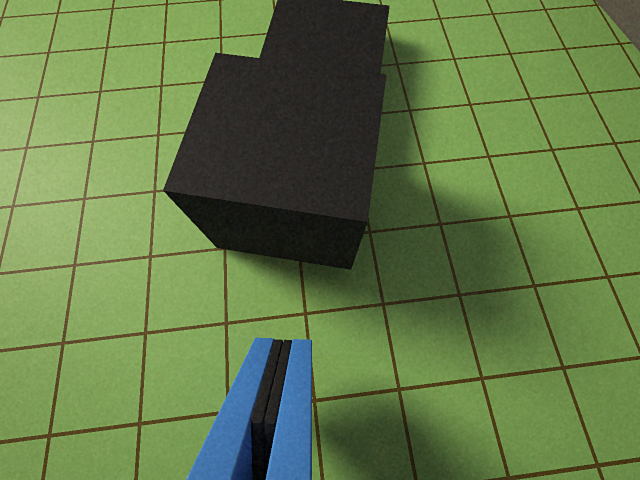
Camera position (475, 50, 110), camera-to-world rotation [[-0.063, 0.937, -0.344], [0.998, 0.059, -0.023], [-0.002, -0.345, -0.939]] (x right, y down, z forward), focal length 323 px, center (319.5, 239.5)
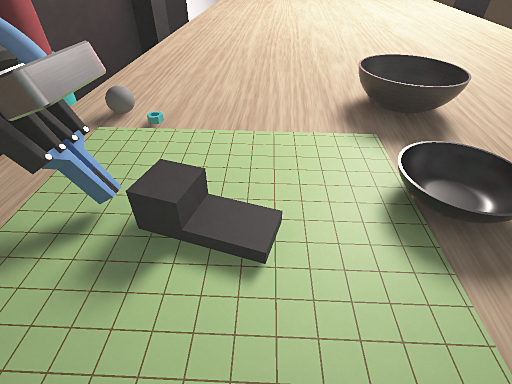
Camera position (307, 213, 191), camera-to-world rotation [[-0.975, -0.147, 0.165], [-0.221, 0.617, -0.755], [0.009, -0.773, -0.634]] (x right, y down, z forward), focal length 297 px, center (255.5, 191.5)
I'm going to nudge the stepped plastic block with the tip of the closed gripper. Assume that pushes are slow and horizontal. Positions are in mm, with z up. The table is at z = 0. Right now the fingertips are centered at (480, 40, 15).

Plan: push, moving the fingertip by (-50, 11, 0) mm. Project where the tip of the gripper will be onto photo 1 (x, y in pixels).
(332, 209)

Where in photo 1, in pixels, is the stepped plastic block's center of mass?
(302, 132)

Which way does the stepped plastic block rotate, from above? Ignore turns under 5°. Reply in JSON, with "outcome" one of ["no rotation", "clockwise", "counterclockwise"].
{"outcome": "counterclockwise"}
